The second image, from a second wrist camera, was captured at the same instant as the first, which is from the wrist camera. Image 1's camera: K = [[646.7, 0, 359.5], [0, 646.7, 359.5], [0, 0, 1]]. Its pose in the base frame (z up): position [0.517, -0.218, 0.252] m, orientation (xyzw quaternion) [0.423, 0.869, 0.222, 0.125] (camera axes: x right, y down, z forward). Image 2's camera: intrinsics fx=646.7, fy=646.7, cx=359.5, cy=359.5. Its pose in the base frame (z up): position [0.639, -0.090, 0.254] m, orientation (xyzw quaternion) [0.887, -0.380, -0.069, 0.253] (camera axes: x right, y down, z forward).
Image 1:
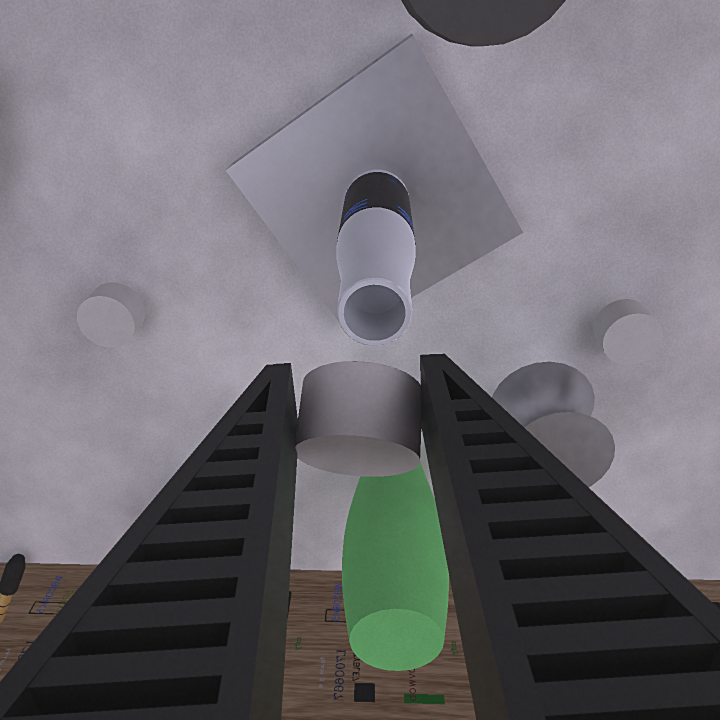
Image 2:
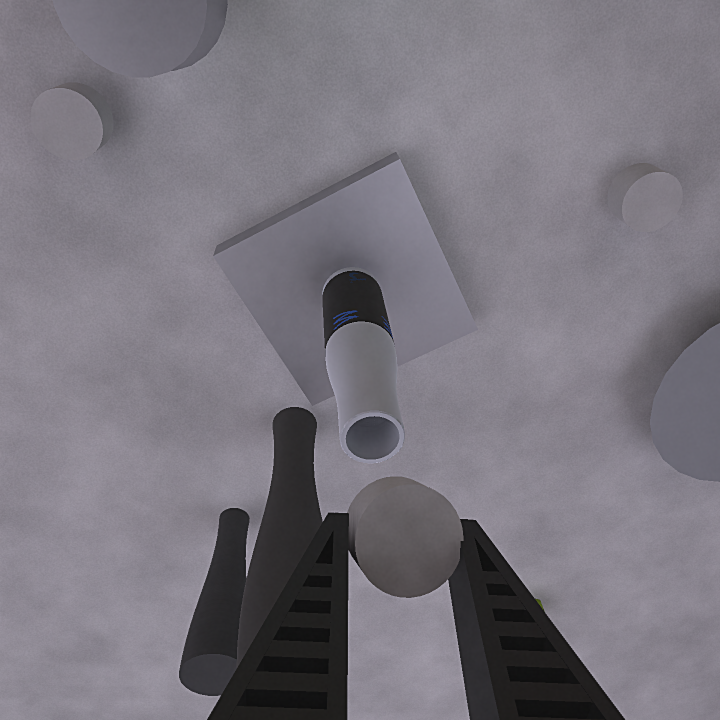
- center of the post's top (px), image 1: (374, 313)
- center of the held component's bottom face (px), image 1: (362, 387)
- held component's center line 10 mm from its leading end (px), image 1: (358, 435)
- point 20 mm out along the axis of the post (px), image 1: (373, 352)
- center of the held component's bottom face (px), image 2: (394, 527)
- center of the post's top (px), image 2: (372, 438)
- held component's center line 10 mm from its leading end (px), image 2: (404, 536)
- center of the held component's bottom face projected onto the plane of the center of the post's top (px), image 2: (379, 438)
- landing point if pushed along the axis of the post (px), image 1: (366, 313)
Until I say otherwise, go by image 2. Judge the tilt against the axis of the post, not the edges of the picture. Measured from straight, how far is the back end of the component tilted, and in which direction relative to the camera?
32°, toward the camera
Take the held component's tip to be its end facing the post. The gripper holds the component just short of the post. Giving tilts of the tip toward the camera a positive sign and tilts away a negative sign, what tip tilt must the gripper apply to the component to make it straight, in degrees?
+32°
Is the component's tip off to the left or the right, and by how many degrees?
The left, 11°
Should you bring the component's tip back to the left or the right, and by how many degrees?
The right, 11°
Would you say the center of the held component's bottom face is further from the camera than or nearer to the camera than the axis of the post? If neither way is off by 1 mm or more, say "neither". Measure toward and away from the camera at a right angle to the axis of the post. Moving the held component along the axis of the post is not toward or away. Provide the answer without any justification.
neither
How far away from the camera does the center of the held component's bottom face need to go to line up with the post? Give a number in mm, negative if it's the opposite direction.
0
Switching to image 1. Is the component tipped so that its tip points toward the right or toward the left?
Its tip points toward the right.
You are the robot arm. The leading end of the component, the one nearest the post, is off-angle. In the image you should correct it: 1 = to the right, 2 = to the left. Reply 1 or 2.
2
